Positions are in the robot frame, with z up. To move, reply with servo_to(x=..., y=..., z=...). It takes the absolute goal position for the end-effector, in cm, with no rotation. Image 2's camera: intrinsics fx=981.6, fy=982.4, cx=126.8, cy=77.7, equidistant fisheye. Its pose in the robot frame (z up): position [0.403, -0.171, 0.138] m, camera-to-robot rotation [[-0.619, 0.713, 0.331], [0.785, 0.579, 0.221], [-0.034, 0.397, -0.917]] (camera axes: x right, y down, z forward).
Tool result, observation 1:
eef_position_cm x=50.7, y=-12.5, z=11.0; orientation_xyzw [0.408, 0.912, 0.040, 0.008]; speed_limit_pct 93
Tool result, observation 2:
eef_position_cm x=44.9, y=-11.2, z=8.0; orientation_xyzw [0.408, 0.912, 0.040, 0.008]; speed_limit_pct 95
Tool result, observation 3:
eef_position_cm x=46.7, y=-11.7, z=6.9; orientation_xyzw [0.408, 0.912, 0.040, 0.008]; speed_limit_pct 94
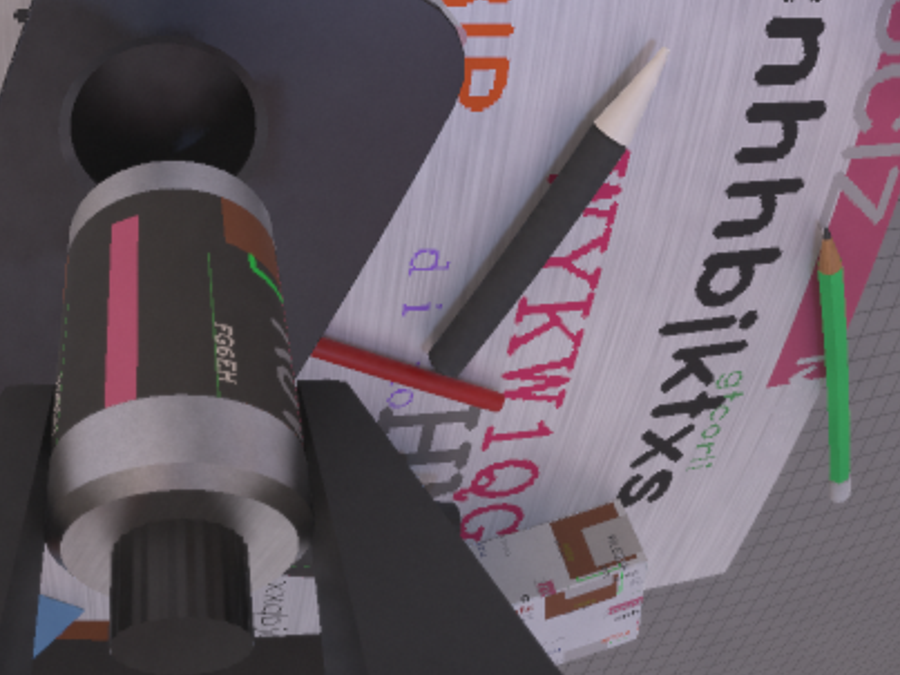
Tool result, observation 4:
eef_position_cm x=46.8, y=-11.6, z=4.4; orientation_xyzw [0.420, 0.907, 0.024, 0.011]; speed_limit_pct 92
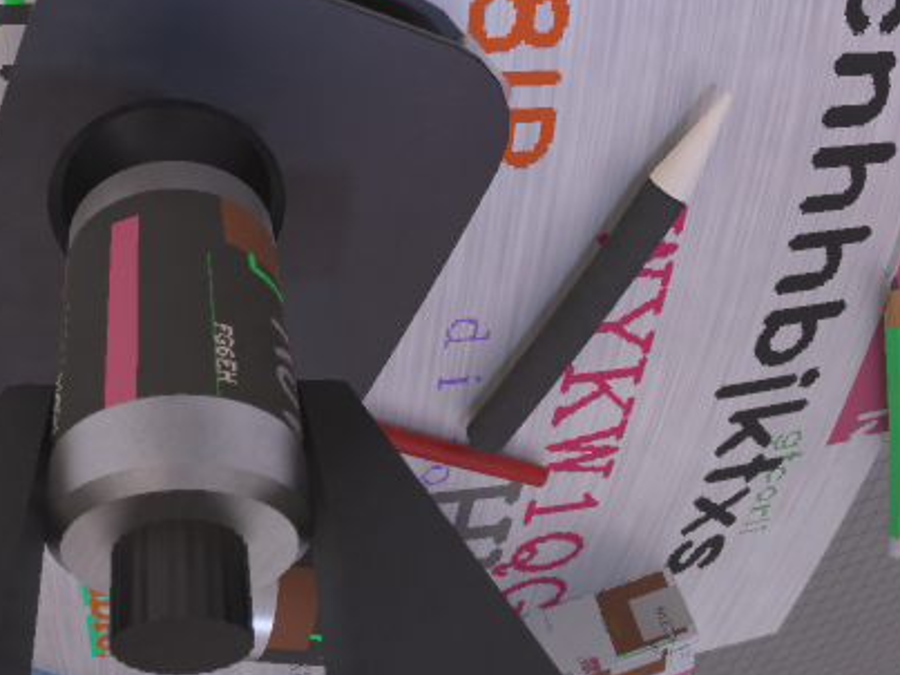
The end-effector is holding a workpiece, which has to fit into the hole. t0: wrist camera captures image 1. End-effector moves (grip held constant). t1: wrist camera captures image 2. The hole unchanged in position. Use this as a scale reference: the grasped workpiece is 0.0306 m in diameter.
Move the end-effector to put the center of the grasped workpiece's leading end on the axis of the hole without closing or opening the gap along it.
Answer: servo_to(x=46.8, y=-11.7, z=4.4)
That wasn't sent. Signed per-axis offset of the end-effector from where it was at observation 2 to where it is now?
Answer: x=1.9, y=-0.4, z=-3.6
